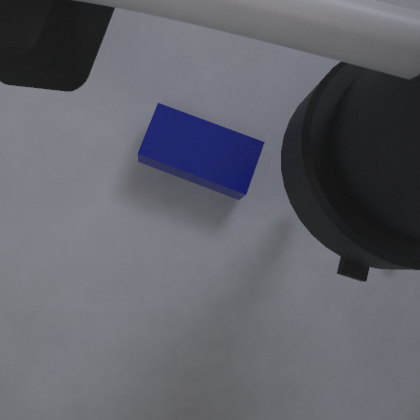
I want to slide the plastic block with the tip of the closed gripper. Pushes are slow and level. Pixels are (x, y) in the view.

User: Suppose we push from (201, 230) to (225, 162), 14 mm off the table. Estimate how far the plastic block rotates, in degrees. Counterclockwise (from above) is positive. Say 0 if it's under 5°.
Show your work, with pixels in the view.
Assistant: In the view, it goes mostly up.
The center of mass is at (199, 152).
The push's line passes right of the center of mass.
Pushing up, right of the center of mass, turns it counterclockwise.
Answer: 30
